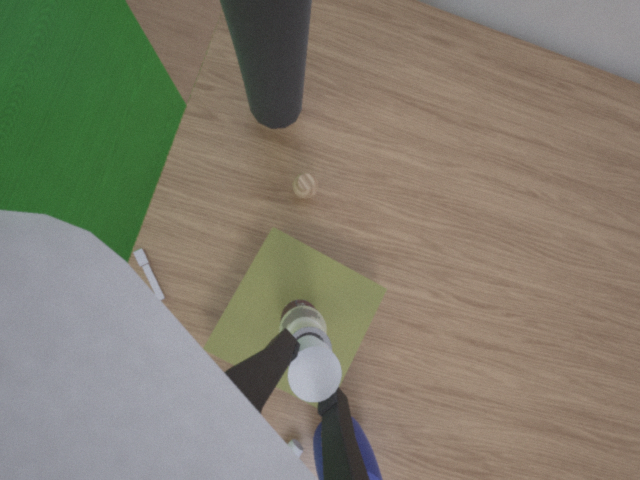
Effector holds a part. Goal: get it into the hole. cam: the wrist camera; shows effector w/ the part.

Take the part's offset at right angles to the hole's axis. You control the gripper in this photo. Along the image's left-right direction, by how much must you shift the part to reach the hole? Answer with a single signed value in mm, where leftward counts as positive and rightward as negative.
-2.0 mm
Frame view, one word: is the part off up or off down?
up
